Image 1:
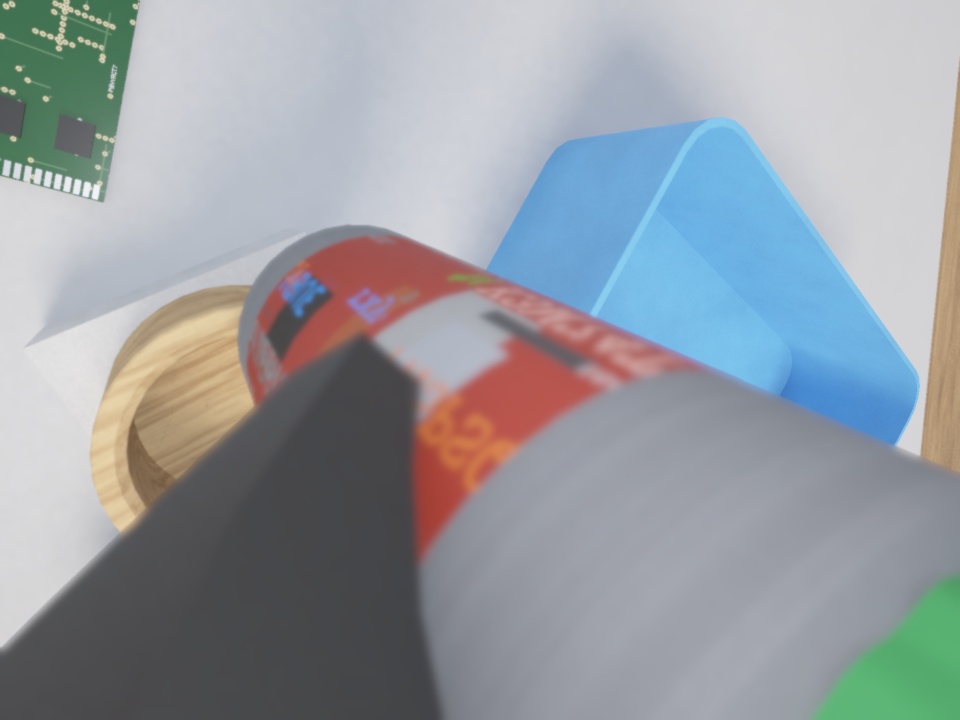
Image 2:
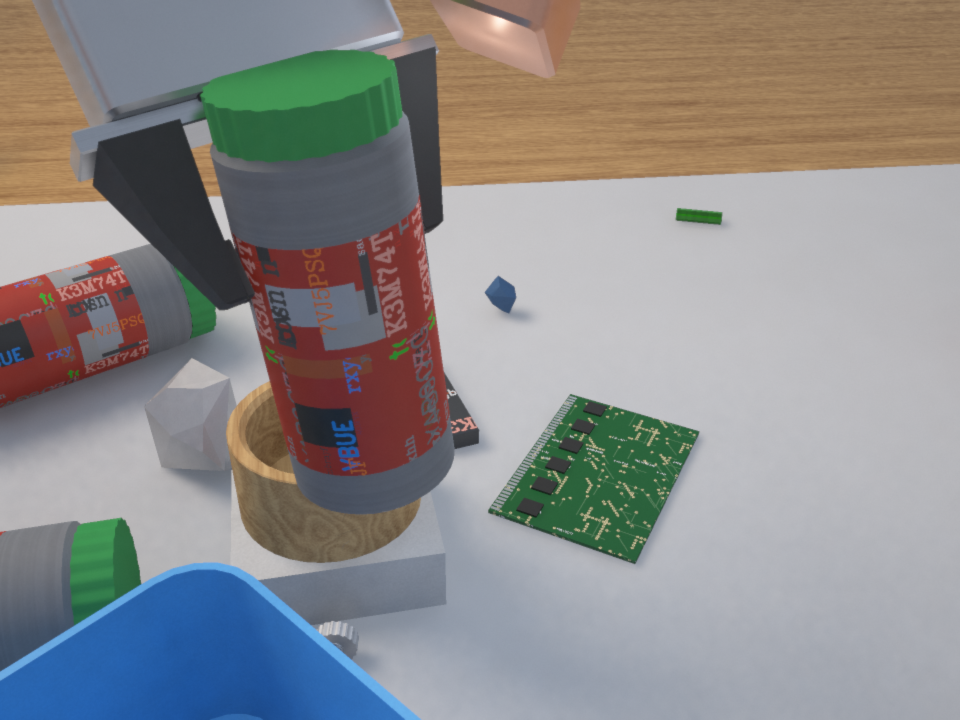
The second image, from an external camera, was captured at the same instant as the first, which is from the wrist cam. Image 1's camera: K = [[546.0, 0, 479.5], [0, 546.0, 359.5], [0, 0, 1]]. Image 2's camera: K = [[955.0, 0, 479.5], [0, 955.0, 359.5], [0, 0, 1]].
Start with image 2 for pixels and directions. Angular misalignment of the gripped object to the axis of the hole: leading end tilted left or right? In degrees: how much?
right, 6°

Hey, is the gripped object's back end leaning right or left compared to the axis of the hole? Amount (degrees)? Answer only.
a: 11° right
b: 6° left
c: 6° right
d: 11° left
b

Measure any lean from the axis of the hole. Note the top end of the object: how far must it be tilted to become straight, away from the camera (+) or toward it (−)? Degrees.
-2°

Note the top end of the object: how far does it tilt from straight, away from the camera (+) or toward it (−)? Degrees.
2°

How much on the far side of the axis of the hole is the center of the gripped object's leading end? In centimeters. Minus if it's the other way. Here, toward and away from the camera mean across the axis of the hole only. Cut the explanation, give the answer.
-2.84

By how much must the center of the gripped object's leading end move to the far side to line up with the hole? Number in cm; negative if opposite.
2.84
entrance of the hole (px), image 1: (262, 446)
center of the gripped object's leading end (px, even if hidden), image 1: (355, 334)
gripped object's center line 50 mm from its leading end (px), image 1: (451, 433)
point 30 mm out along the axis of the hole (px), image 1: (288, 509)
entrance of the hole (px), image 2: (323, 420)
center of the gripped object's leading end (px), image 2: (375, 464)
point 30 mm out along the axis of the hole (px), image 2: (315, 345)
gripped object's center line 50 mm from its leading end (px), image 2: (348, 327)
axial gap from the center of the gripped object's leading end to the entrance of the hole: 0.25 cm
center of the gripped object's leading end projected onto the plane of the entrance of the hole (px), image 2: (376, 470)
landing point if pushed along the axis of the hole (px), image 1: (351, 332)

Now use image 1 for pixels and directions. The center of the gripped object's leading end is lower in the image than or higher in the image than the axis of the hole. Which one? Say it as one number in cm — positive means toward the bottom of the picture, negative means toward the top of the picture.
-2.37
